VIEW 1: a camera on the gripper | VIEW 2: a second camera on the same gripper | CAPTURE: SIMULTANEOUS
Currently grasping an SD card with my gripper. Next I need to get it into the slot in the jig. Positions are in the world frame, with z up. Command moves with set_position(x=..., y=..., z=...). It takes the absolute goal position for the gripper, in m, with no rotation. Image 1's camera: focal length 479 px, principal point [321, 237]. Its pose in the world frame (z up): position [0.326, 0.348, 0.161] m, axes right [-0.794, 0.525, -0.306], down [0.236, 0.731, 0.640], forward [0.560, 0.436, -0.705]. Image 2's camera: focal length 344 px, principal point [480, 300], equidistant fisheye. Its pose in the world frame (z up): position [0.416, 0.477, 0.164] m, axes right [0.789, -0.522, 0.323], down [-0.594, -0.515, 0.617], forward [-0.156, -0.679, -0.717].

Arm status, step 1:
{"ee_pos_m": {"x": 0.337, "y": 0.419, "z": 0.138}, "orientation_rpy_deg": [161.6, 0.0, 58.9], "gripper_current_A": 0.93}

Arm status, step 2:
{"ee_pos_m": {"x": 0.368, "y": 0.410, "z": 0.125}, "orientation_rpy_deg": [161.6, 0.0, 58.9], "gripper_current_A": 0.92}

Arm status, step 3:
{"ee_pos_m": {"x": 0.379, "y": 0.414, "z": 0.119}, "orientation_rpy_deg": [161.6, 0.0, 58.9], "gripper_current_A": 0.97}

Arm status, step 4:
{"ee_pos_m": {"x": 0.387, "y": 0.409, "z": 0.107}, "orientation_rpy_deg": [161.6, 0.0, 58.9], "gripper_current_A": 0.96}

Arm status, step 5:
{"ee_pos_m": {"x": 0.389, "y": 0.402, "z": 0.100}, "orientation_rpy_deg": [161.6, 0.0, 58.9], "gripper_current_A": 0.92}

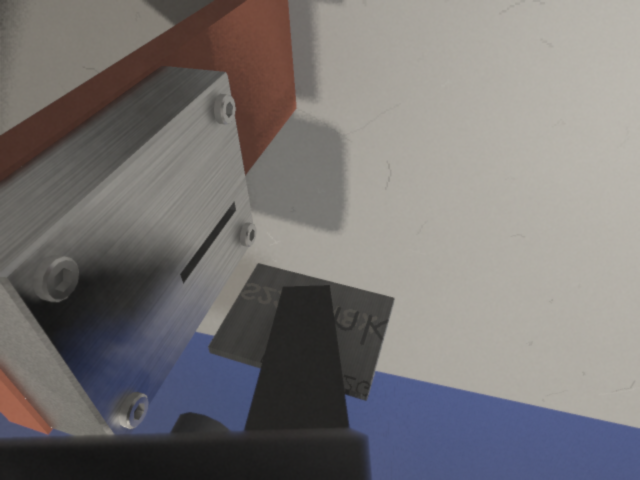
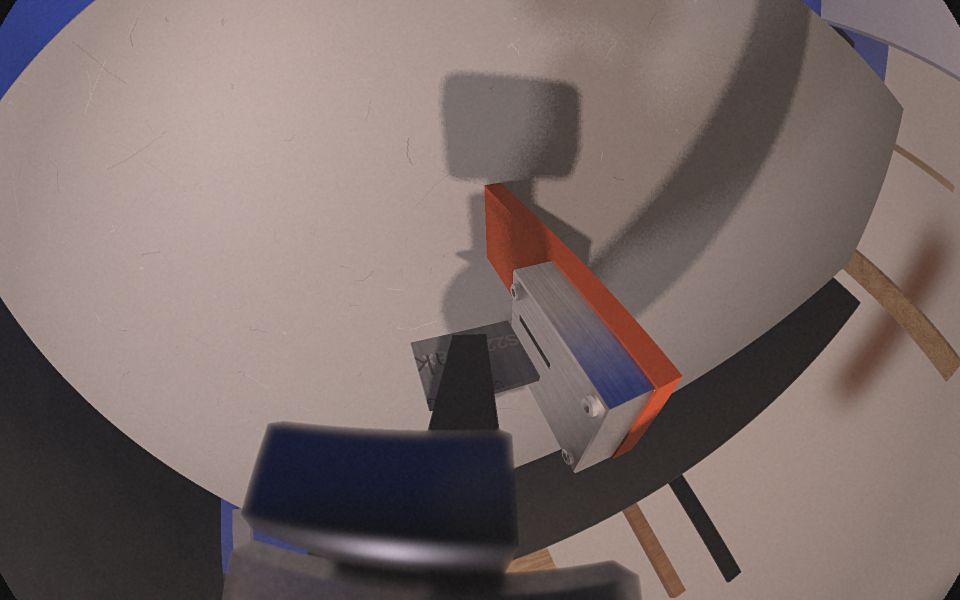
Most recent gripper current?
0.92 A

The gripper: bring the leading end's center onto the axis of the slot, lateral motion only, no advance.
set_position(x=0.384, y=0.394, z=0.091)
